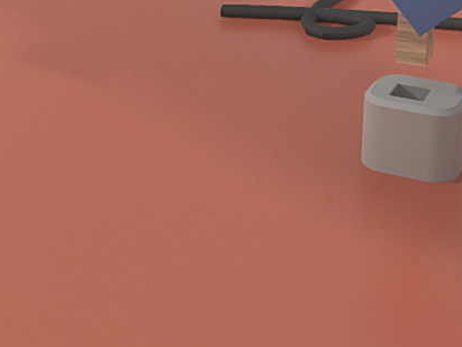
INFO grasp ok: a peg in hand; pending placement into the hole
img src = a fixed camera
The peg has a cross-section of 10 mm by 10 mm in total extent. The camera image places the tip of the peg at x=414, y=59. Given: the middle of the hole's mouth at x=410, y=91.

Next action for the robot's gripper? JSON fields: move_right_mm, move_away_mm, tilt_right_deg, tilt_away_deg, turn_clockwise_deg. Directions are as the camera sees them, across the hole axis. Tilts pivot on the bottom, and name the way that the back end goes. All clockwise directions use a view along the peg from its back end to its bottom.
{"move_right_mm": -0.5, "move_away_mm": -1.2, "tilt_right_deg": 0, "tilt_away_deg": -2, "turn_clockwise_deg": 2}
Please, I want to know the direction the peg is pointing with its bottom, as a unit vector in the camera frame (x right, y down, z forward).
[-0.01, 0.97, 0.25]
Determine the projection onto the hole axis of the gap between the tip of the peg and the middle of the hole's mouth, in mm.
10.9 mm
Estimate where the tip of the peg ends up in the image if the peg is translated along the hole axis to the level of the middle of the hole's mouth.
x=412, y=90
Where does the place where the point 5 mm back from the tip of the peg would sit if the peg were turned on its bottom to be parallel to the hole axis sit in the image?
x=414, y=45
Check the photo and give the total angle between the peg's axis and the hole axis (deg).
2°
